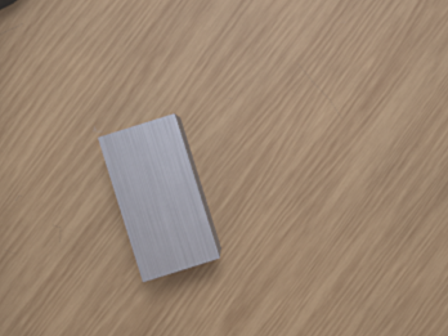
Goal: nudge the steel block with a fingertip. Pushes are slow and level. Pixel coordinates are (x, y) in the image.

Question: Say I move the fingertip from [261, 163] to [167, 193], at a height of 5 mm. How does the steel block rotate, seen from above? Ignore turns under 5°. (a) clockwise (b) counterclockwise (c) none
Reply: c
